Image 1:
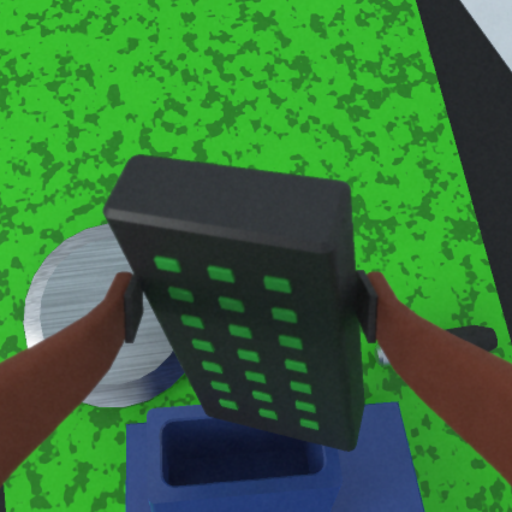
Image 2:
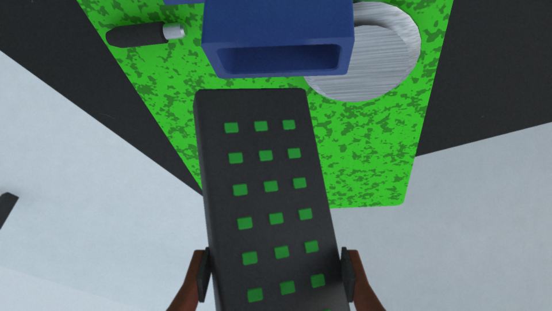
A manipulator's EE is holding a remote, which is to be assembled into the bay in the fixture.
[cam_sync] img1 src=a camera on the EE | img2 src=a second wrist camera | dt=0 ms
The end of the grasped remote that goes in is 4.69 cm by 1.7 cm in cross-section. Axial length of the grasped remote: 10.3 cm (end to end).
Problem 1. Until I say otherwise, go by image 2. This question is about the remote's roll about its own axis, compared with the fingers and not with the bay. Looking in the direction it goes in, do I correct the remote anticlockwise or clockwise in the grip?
anticlockwise
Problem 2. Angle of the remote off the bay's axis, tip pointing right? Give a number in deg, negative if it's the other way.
-10.2
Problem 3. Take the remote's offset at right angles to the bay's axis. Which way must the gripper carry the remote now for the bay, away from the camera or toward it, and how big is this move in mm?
Toward the camera, 7.6 mm.
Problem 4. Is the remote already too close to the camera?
No
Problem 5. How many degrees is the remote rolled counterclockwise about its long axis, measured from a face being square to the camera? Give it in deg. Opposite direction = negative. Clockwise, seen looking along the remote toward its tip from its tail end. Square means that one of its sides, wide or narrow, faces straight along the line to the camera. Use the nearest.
-17.0
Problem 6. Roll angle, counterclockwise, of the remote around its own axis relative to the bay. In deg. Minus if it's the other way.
-22.7
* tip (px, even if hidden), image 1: (283, 408)
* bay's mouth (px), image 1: (242, 446)
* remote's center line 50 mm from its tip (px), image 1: (260, 329)
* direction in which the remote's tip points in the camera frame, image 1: [0.16, 0.63, 0.76]
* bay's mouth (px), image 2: (278, 60)
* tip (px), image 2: (249, 96)
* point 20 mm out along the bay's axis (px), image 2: (278, 105)
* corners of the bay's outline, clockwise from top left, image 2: (214, 49), (341, 44), (337, 70), (225, 73)
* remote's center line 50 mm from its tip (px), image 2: (268, 213)
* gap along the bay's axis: 13.0 mm
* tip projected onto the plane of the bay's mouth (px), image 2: (250, 68)
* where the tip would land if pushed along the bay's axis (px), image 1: (281, 424)
